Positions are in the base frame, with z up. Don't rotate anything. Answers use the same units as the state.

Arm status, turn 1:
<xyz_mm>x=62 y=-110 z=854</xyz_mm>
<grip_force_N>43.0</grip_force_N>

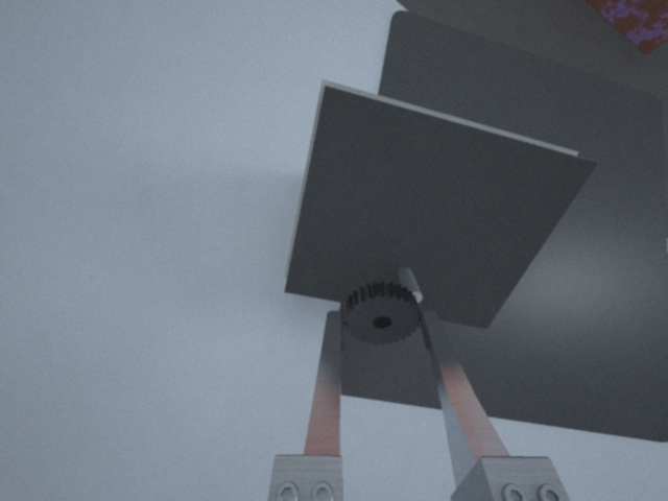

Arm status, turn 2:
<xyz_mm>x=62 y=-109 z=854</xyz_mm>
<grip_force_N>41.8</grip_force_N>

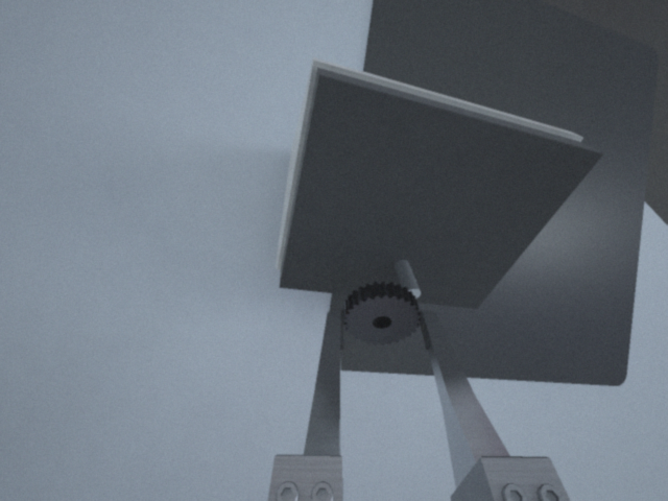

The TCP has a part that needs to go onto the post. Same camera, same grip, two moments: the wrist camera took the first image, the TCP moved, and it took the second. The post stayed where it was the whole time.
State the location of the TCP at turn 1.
x=62 y=-110 z=854

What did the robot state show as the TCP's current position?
x=62 y=-109 z=854
